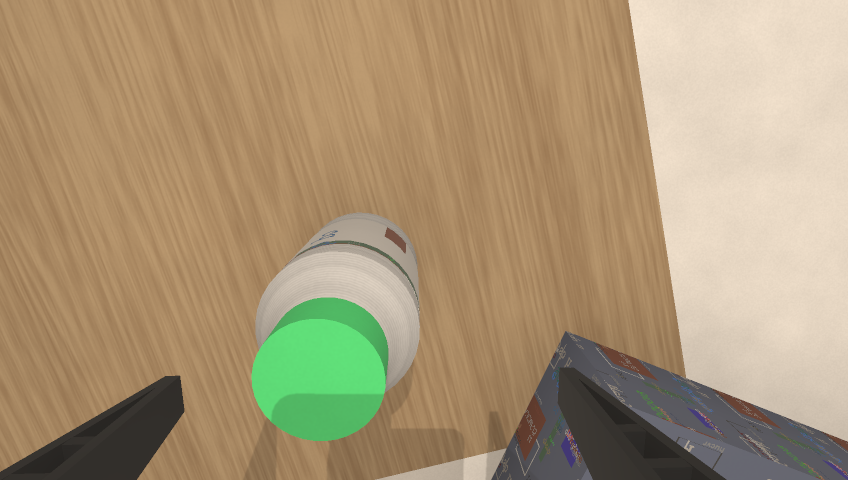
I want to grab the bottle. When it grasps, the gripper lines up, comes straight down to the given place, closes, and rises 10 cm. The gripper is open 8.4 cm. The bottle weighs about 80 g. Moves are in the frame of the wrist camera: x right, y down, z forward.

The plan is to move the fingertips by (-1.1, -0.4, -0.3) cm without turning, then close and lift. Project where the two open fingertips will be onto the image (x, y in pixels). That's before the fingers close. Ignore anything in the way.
(124, 378) and (510, 370)

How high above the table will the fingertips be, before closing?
8.7 cm

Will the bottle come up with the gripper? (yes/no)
yes
